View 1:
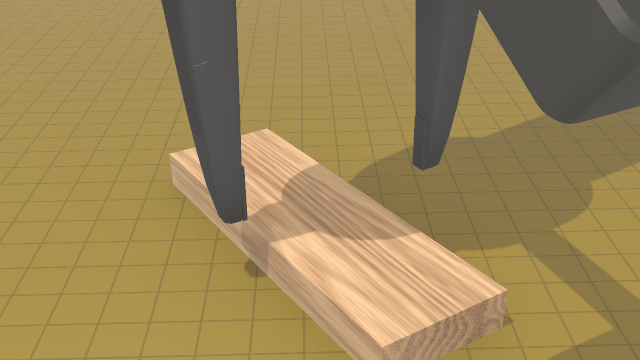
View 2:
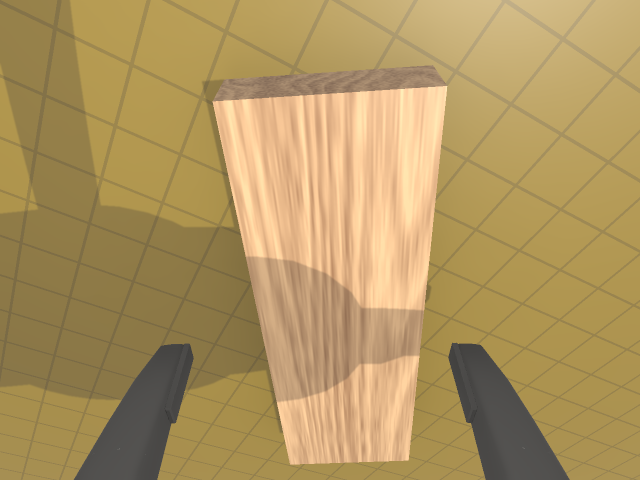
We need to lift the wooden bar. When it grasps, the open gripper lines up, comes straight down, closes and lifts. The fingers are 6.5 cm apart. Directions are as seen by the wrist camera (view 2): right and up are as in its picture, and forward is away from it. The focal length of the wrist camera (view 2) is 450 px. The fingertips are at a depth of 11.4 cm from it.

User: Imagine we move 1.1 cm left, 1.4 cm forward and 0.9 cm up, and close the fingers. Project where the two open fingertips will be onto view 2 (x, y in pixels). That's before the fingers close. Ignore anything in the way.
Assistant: (166, 306) and (396, 305)

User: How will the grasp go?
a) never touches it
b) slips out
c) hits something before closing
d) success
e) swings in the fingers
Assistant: c

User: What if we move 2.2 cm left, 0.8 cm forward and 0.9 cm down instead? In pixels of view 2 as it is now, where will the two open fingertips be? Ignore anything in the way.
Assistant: (120, 375) and (361, 375)

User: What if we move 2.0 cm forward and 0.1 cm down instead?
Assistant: (211, 336) and (430, 335)
